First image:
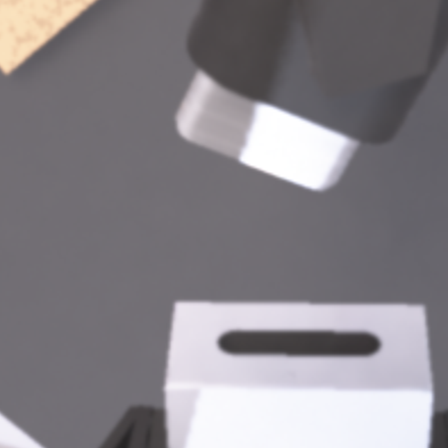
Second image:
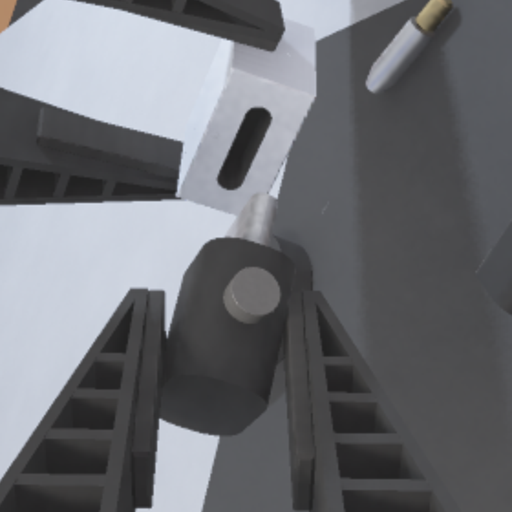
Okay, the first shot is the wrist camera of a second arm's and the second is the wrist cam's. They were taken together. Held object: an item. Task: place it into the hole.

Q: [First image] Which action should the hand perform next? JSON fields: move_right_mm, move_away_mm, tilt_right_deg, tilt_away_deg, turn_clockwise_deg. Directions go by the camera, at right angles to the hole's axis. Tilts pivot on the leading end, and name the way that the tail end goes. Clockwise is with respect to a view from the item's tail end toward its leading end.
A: {"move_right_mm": 4.9, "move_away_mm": -0.4, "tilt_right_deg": -24, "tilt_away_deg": 3, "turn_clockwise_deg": 0}
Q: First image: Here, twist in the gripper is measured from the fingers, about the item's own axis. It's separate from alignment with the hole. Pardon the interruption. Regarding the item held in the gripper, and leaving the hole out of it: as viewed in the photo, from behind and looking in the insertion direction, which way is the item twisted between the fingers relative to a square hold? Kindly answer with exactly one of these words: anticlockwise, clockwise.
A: clockwise
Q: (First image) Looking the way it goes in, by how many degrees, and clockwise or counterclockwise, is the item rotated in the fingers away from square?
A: It's rotated 17° clockwise away from square.
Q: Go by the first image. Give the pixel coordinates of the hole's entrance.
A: (299, 343)
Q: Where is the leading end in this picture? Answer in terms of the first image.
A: (254, 154)
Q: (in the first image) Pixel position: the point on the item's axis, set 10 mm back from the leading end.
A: (294, 79)
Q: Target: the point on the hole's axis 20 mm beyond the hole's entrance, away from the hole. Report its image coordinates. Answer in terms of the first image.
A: (300, 197)
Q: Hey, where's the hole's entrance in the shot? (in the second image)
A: (243, 149)
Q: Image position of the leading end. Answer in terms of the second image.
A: (251, 218)
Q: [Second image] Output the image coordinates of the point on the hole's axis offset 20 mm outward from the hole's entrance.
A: (239, 219)
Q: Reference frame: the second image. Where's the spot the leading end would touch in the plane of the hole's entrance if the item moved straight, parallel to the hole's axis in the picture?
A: (255, 128)
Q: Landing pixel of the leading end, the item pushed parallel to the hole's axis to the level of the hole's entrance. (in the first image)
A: (256, 340)
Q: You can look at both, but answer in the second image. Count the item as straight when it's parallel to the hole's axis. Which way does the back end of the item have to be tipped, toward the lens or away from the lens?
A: Toward the lens
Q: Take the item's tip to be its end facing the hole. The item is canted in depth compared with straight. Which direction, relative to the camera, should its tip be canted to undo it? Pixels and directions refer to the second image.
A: Away from the camera
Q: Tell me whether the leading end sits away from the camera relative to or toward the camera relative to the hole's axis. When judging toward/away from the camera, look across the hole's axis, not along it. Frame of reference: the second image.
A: Toward
